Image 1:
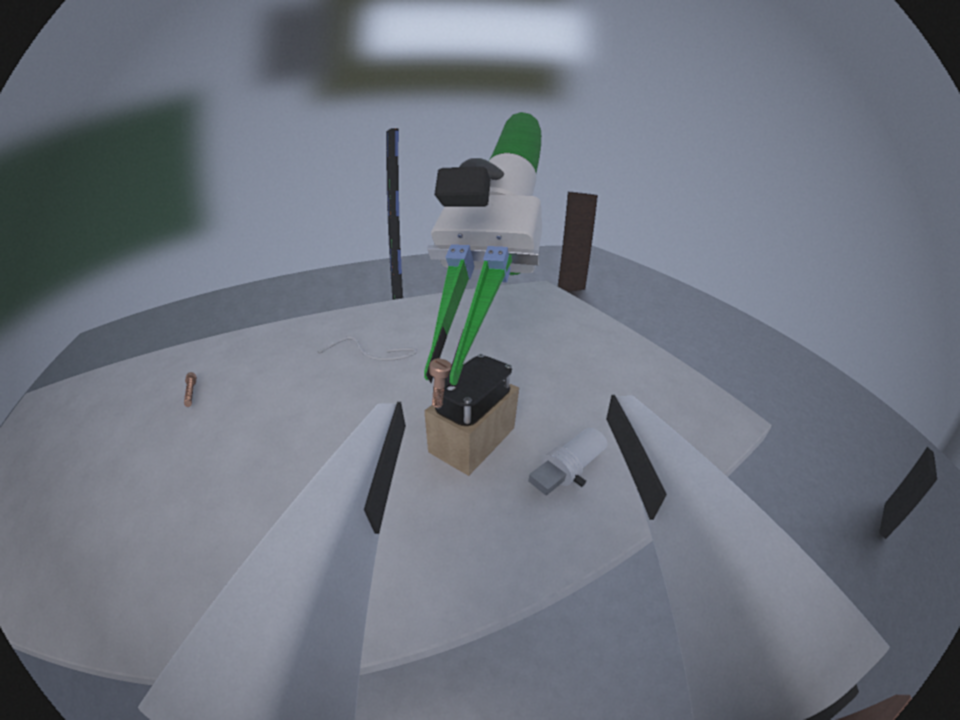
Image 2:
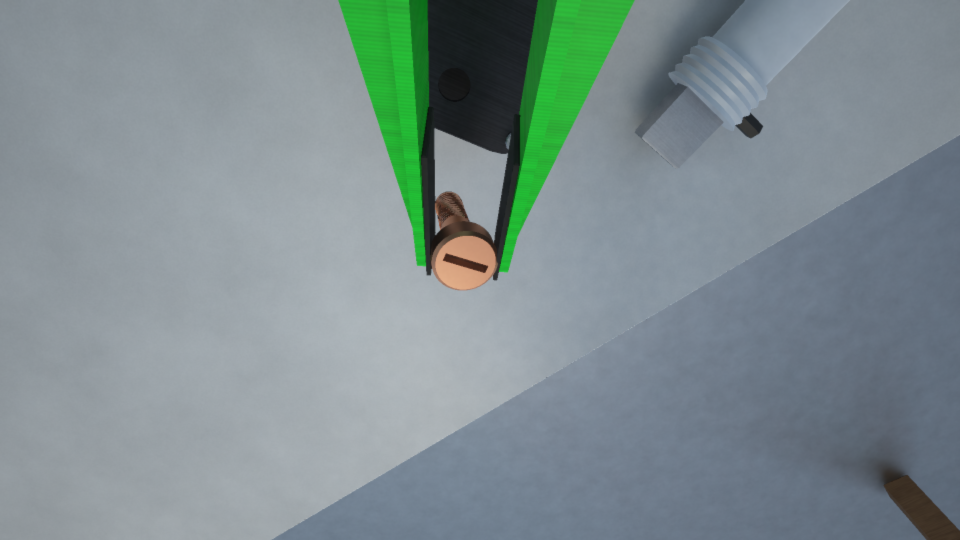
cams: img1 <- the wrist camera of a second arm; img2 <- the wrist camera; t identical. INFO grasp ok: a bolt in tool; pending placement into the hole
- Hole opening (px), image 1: (451, 387)
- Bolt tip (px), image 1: (437, 404)
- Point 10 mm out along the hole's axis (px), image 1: (451, 377)
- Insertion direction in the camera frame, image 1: [-0.03, 0.85, 0.52]
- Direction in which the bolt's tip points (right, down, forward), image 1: [-0.15, 0.83, 0.54]
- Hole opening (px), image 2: (454, 85)
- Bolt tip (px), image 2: (448, 204)
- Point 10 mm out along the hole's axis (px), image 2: (454, 91)
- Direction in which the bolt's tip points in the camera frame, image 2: [-0.16, -0.48, 0.86]
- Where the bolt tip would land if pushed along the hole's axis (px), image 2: (448, 196)
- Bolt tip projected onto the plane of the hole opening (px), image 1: (437, 410)
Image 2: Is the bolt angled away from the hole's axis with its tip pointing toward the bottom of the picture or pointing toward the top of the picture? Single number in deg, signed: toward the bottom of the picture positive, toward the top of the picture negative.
-1
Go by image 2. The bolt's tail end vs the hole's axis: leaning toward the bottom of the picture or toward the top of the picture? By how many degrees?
1 deg down
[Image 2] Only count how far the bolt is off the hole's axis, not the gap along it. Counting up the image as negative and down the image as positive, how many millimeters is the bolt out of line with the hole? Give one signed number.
+31 mm
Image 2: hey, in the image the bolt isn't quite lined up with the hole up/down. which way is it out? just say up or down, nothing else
down
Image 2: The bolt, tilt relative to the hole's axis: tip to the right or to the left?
Left
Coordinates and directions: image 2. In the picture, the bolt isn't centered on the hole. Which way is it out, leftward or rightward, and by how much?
Leftward, 2 mm
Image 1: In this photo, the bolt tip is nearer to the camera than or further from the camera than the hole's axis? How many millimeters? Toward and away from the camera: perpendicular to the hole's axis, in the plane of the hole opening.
29 mm nearer
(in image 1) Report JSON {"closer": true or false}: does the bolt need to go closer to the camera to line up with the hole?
{"closer": false}
